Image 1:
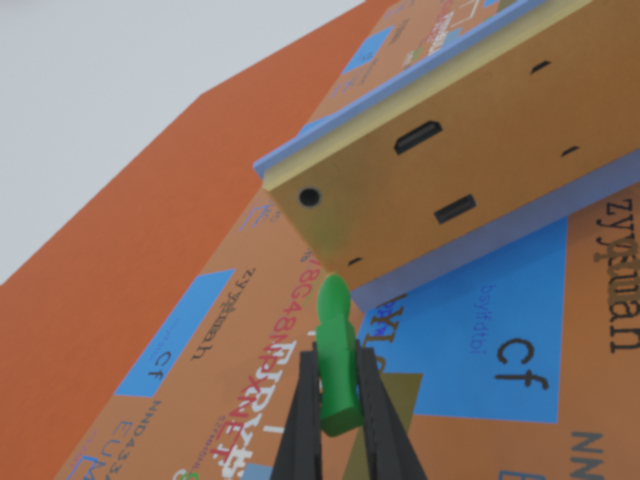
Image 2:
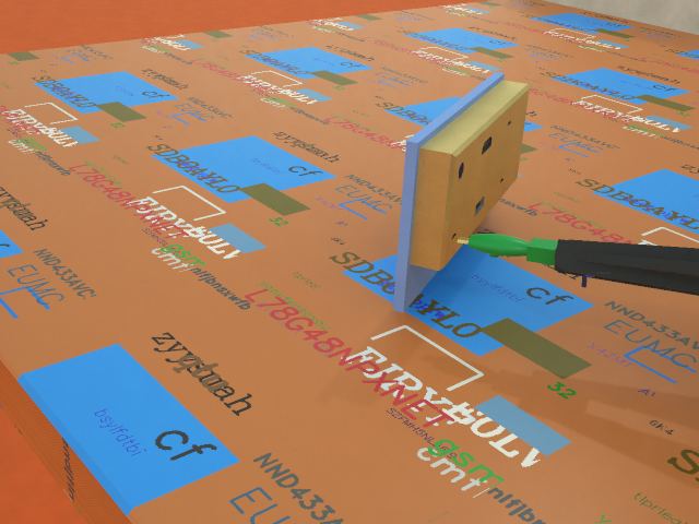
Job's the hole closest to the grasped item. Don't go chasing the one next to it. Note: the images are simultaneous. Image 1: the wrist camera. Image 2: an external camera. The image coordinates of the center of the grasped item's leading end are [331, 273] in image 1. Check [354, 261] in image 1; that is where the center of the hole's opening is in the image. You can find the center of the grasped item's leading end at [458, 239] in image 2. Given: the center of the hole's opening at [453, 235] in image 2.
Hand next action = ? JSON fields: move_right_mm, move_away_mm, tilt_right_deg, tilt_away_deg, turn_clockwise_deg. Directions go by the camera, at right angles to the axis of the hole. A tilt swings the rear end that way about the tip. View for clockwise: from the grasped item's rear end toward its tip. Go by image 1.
{"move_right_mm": 7.9, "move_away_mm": -0.7, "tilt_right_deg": 1, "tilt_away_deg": 4, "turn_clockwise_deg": 0}
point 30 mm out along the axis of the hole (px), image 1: [364, 323]
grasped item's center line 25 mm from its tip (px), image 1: [334, 321]
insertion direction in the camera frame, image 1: [-0.03, -0.54, 0.84]
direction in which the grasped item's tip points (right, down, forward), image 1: [-0.01, -0.48, 0.88]
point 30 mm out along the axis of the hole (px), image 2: [527, 252]
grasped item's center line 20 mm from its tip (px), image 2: [509, 246]
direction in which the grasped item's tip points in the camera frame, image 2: [-0.92, -0.15, 0.36]
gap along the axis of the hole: 4.2 mm
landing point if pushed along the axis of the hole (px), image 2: [448, 236]
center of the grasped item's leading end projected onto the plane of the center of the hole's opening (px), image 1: [330, 265]
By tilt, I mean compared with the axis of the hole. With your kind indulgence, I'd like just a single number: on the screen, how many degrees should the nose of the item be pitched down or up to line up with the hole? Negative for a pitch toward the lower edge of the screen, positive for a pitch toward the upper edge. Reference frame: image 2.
+4°
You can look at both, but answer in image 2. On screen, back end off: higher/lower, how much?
Higher, 4°
